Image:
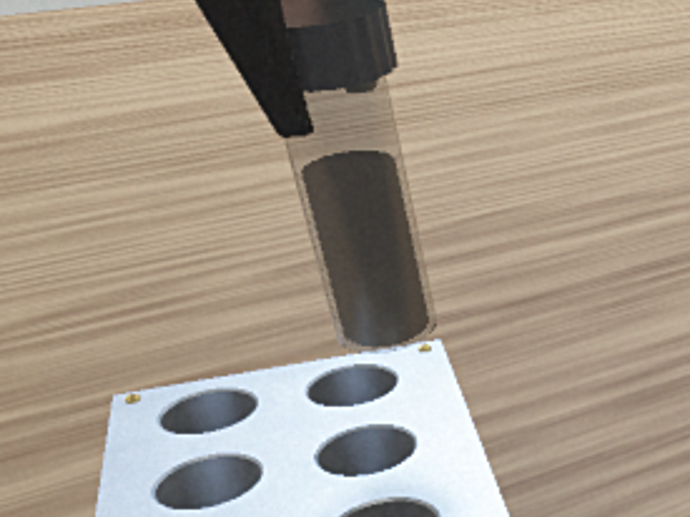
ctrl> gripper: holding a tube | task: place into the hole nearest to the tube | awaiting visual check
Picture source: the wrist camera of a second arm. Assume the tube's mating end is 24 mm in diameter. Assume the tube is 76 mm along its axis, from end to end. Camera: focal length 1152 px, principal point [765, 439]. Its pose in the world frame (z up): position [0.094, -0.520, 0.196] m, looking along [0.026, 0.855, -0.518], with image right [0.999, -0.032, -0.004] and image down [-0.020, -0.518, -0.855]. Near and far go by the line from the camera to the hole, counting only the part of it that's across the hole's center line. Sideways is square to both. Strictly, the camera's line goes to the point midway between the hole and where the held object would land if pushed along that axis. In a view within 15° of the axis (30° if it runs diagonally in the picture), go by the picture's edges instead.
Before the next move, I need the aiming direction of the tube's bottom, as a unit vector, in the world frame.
[0.02, 0.05, -1.00]
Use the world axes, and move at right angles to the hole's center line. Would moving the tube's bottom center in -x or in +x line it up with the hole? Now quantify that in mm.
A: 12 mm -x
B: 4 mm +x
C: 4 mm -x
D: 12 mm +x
A
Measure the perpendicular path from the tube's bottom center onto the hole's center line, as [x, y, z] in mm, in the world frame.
[-12.2, 2.1, 0.0]
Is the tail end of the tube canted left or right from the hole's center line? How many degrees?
left, 2°
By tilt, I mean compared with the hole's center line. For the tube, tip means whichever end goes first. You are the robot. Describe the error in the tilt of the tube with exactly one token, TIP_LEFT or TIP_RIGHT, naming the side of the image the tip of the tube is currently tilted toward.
TIP_RIGHT
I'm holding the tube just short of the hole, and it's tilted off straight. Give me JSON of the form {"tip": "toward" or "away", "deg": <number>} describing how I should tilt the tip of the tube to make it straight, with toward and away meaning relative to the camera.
{"tip": "toward", "deg": 2}
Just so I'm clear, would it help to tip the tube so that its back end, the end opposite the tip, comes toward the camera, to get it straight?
No
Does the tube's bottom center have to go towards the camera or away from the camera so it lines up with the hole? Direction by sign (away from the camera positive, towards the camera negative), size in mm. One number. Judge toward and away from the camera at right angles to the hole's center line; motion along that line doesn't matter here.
6
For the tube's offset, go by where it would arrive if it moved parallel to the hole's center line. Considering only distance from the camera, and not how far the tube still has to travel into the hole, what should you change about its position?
Move it farther from the camera
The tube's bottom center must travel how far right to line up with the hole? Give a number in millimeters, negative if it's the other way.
-11
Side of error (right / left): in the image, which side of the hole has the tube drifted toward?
Right
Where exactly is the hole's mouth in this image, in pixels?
[366, 449]
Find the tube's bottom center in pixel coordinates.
[388, 331]
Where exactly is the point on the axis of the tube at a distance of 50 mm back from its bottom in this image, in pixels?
[341, 132]
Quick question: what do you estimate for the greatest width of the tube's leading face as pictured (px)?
91 px
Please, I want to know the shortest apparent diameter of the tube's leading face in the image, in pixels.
39 px
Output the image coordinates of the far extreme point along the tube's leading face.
[383, 312]
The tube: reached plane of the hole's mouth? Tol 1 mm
no
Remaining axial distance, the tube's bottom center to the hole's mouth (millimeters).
35 mm
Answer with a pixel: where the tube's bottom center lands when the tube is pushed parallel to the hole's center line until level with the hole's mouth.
[411, 452]
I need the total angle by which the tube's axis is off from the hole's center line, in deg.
3°
